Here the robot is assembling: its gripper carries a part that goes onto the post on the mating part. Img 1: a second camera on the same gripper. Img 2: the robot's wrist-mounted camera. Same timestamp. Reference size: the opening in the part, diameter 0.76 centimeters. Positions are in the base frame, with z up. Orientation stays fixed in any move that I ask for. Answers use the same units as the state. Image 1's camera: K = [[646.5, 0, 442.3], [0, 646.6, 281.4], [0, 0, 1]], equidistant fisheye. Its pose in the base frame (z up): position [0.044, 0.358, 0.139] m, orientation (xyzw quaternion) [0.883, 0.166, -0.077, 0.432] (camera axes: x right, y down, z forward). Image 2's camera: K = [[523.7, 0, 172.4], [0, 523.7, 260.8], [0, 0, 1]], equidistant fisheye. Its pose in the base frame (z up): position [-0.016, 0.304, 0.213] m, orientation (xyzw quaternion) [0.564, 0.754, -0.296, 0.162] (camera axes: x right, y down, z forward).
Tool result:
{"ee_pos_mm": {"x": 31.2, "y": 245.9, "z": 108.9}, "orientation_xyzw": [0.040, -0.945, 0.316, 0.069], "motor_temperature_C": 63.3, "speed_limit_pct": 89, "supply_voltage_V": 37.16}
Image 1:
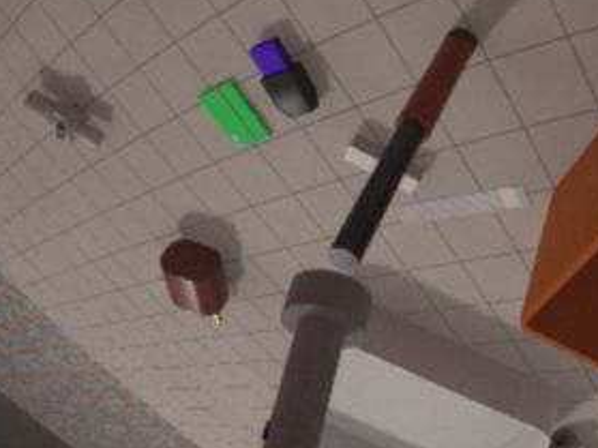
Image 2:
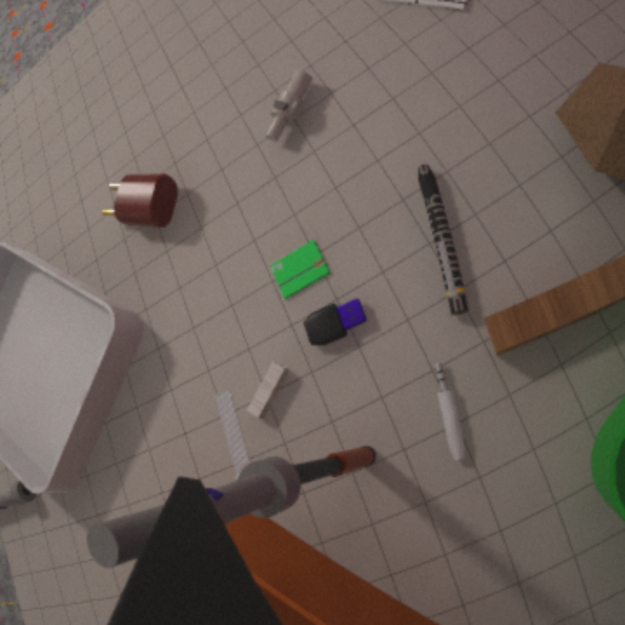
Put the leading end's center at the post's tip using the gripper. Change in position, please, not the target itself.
{"x": -1.1, "y": -0.3, "z": -8.9}
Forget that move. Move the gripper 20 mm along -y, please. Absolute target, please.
{"x": 31.2, "y": 225.9, "z": 108.9}
